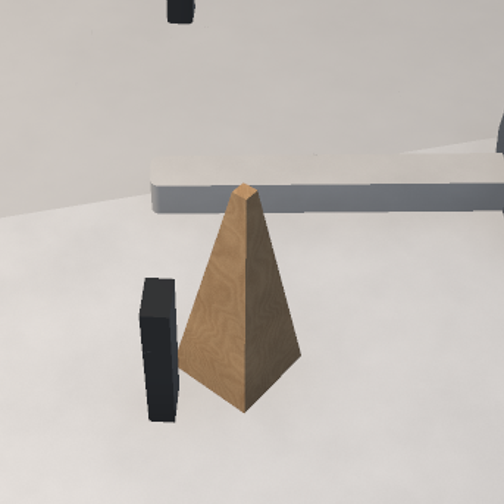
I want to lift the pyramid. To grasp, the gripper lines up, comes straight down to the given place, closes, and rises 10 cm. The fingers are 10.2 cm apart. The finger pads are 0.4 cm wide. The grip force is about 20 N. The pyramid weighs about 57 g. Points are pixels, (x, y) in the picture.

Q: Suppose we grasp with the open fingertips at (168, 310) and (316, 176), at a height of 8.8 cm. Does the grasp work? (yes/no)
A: yes
